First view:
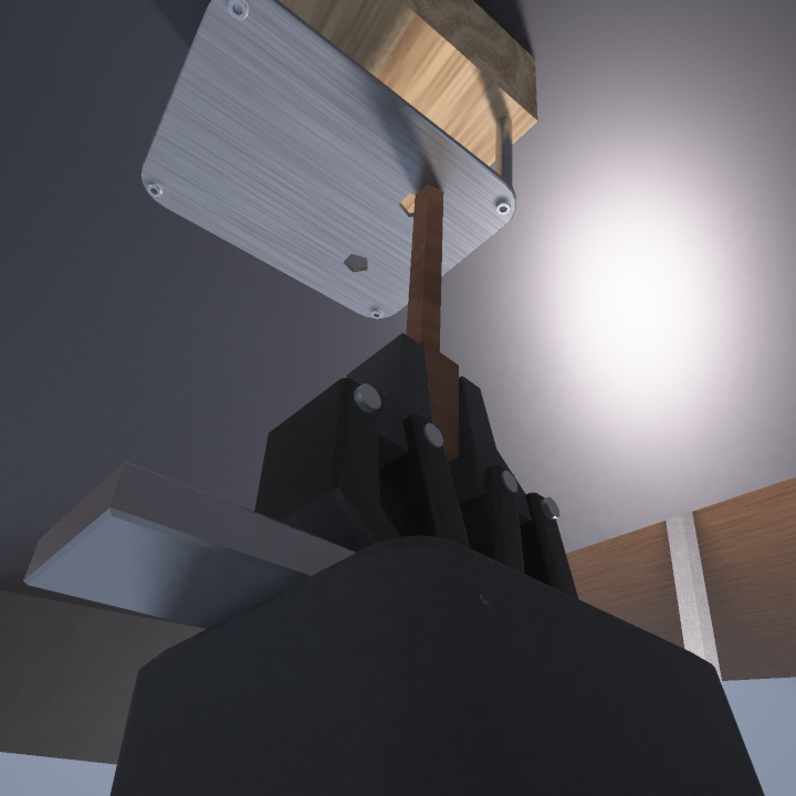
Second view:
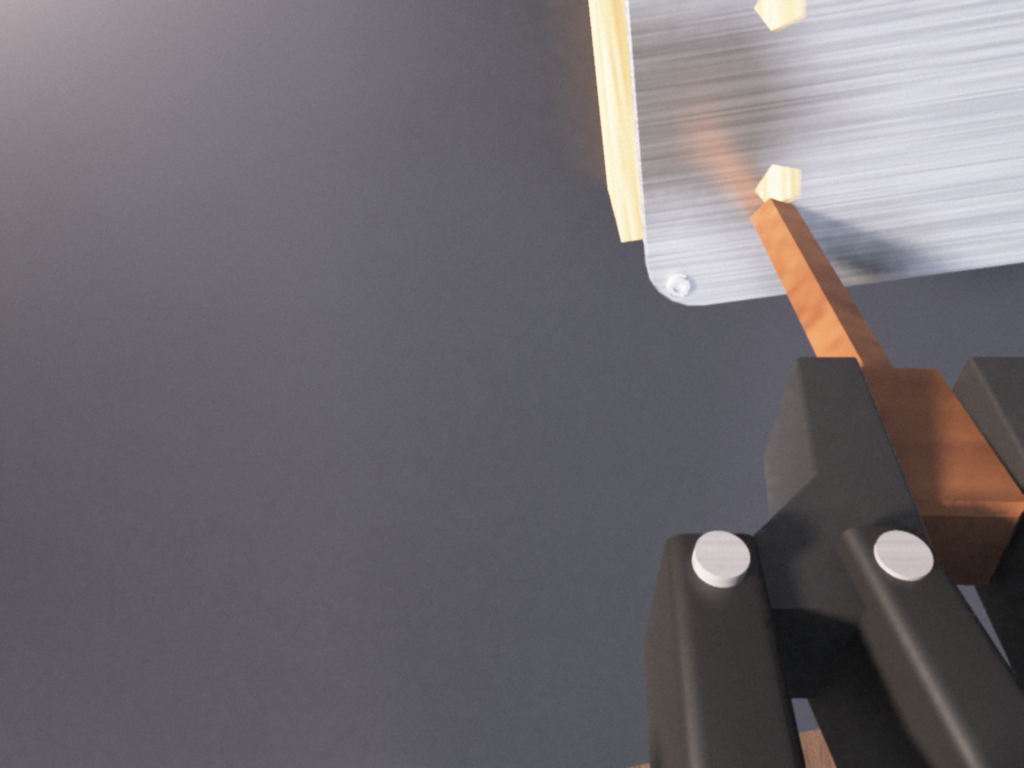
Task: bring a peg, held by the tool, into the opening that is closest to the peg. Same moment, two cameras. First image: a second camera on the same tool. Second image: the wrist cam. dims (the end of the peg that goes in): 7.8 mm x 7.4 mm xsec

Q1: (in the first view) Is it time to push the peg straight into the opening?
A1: Not yet. Tilt the peg's tail end 2.6 degrees to the left, pivoting on its leading end. Turn it 8.6 degrees anticlockwise, as seen from its tail end. Shift the peg 4.0 mm to the left and 4.0 mm away from the viewer. Then guide it straight in.

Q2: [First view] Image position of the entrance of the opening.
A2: (414,206)

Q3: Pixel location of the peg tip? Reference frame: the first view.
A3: (429,196)

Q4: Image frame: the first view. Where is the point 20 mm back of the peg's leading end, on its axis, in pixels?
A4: (427,248)

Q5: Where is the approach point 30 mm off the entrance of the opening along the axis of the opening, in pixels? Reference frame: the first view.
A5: (403,285)

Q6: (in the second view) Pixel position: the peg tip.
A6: (773,218)

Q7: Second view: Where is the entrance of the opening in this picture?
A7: (779,186)

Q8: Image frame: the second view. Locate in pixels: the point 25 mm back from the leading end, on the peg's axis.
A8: (809,284)

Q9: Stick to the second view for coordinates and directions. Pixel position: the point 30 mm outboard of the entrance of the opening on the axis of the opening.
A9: (835,259)

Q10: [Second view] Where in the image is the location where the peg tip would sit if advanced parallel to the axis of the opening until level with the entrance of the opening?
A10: (773,217)

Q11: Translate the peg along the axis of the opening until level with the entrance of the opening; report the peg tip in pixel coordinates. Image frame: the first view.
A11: (429,196)
